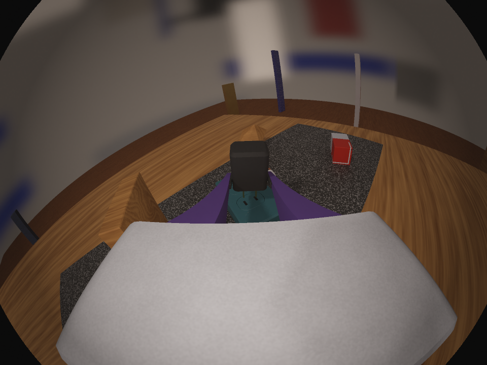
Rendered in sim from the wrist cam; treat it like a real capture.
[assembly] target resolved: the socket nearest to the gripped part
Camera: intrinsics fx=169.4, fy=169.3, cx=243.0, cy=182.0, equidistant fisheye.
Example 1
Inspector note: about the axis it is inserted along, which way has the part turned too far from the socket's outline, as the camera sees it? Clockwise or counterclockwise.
clockwise

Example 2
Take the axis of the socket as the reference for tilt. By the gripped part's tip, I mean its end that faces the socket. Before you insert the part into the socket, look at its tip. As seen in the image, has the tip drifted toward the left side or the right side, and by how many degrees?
The left side, 7 degrees

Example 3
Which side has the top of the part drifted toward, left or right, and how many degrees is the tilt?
Right, 7°

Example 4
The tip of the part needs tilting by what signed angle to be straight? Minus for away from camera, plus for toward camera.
+7°
